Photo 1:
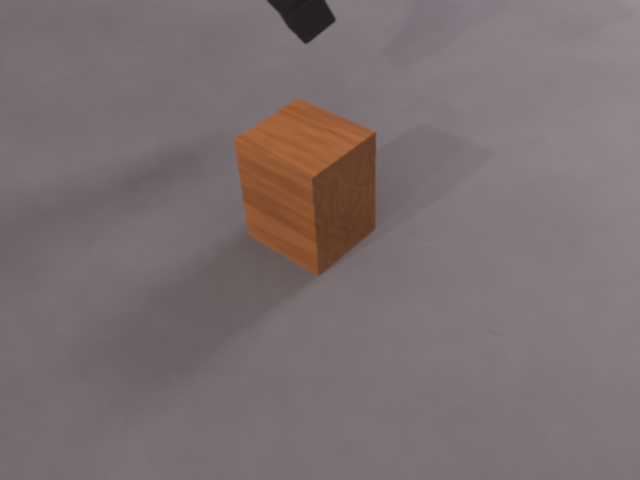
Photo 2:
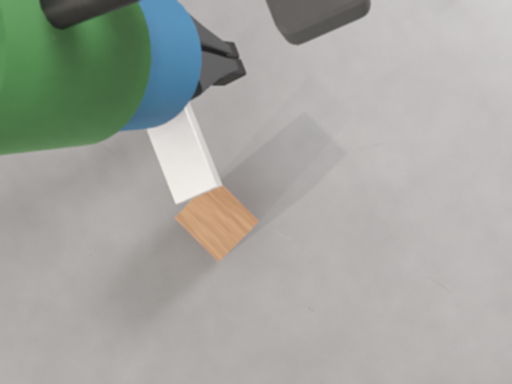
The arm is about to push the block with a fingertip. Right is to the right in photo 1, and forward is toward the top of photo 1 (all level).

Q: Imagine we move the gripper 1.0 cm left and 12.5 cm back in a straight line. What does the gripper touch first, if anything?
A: The block
